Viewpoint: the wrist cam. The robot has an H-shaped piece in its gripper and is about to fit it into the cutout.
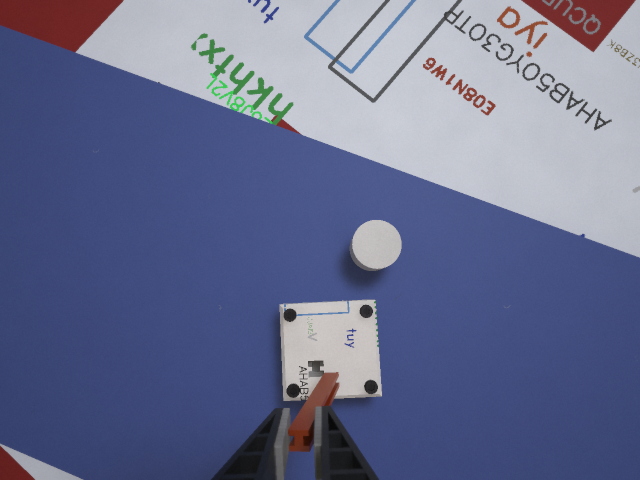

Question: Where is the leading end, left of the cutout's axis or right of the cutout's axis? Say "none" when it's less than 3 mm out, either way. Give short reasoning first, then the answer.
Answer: Leading end at (332, 379), cutout at (316, 368)
Gap along the axis ≈ 3.0 mm
Pushed straight in, it lands at (331, 378)
Its miss has a component of 15.9 px right
Scale that way ≈ 1.98 px/mm
Offset = 15.9 / 1.98 = 8.0 mm
Answer: right
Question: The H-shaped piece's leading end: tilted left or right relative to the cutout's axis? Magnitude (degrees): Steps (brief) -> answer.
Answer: Leading end at (332, 379)
50 mm back along its center line: (312, 415)
If it were straight, that would be at (334, 406)
The difference has a component of 22.5 px left
At about 2.63 px/mm, that's 22.5 / 2.63 = 8.6 mm
Its back end leans asin(8.6 / 50) = 10° that way, so its leading end points right
Answer: right, 10°
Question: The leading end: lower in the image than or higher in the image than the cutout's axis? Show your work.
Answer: Leading end at (332, 379), cutout at (316, 368)
Gap along the axis ≈ 3.0 mm
Pushed straight in, it lands at (331, 378)
Its miss has a component of 9.3 px down in the image
Scale that way ≈ 2.04 px/mm
Offset = 9.3 / 2.04 = 4.6 mm
Answer: lower
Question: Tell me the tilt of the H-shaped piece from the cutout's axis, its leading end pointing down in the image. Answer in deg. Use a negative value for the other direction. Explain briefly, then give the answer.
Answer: Leading end at (332, 379)
50 mm back along its center line: (312, 415)
If it were straight, that would be at (334, 406)
The difference has a component of 10.7 px down in the image
At about 2.73 px/mm, that's 10.7 / 2.73 = 3.9 mm
Its back end leans asin(3.9 / 50) = 4° that way, so its leading end points up in the image
Answer: -4
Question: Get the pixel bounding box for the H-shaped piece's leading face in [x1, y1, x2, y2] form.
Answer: [324, 372, 339, 386]
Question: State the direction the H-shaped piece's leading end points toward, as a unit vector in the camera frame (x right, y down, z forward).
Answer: [0.19, 0.03, 0.98]
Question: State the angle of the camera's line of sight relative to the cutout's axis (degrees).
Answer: 10°
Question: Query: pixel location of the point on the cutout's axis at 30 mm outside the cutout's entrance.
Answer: (314, 381)
